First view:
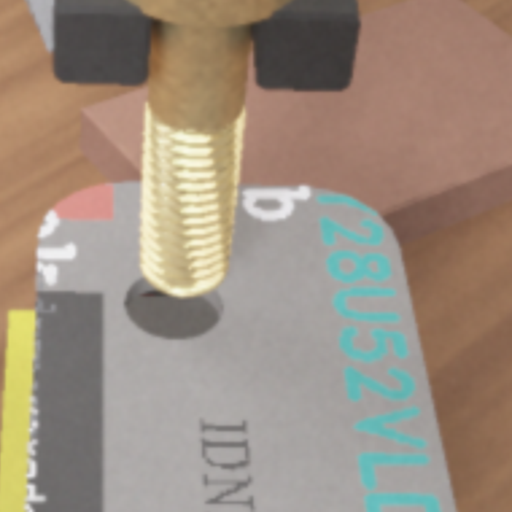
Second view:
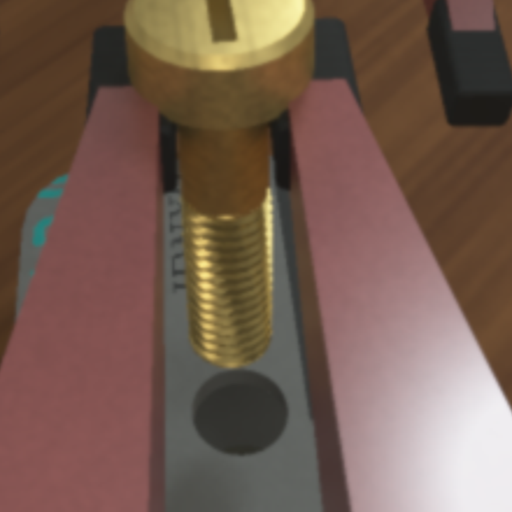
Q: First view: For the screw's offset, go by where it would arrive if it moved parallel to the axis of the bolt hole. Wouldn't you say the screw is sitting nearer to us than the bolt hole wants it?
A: Yes

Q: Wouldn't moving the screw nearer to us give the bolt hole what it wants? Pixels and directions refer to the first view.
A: No

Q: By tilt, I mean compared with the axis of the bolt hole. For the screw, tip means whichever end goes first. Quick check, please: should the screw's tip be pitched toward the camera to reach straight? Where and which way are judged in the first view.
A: Yes

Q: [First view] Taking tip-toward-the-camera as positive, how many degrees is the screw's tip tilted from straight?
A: -2.8 degrees

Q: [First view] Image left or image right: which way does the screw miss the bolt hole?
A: Image right
